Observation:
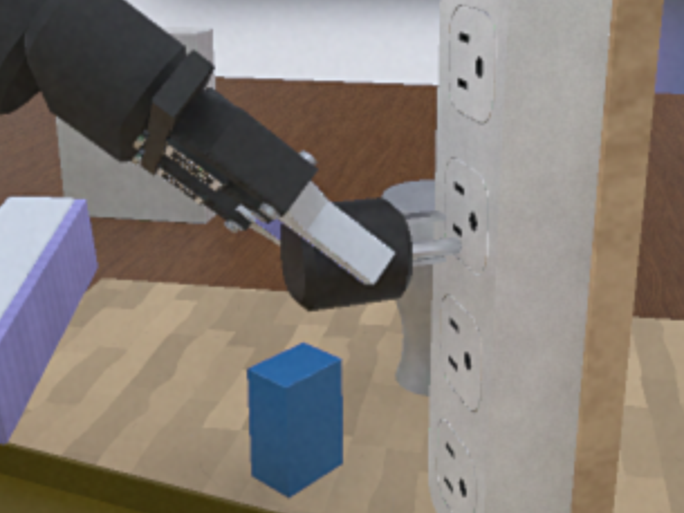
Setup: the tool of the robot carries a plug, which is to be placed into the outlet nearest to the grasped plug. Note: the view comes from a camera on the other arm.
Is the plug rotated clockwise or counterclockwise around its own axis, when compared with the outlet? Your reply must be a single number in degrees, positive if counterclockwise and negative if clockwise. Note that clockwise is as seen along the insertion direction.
5
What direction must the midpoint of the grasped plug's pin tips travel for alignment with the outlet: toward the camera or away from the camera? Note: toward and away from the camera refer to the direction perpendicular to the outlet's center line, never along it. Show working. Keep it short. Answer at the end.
Tip at (449, 240), outlet at (465, 215)
Gap along the axis ≈ 2.6 mm
Pushed straight in, it lands at (458, 239)
Its miss has a component of 9.2 px away from the camera
Scale that way ≈ 1.29 px/mm
Offset = 9.2 / 1.29 = 7.1 mm
So: Toward
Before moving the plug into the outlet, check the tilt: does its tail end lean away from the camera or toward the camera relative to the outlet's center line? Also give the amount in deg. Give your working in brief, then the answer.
If it were straight, the plug would be seen about 69° from end-on
It's seen about 66° from end-on
Its tail end leans 69 - 66 = 3° toward the camera, so its tip points away from the camera
So: Toward, 3°
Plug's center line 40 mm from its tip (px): (316, 256)
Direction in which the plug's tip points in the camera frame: [0.93, -0.09, 0.35]
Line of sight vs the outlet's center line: 68°
